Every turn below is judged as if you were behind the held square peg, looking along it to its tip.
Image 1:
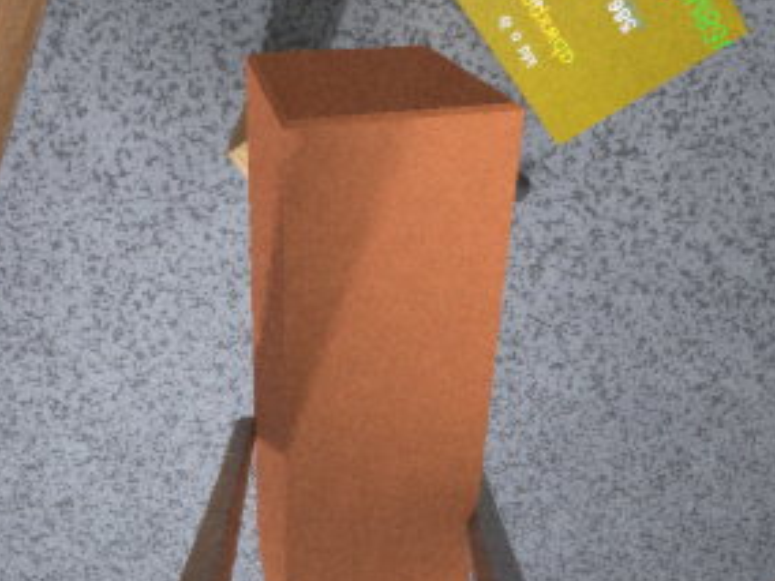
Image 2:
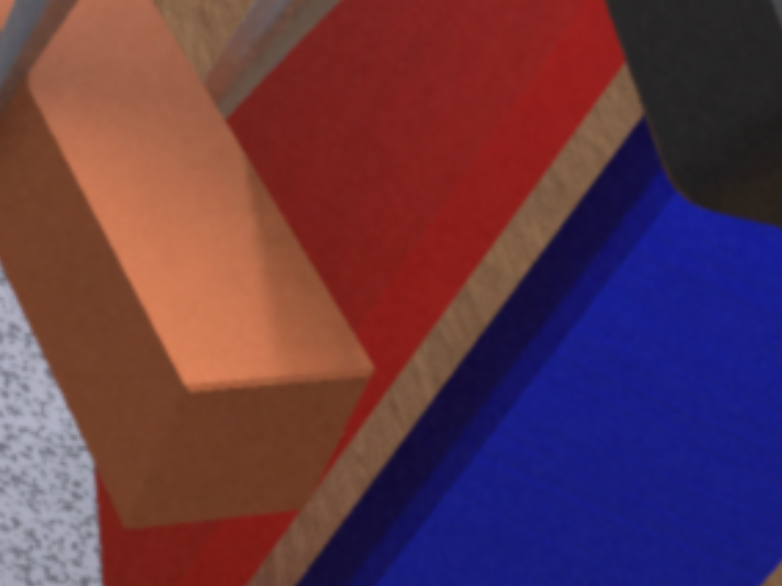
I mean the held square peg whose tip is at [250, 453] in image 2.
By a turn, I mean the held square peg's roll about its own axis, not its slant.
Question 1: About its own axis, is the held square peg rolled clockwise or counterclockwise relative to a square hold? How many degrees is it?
clockwise, 17°

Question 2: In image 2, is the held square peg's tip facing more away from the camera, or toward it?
toward
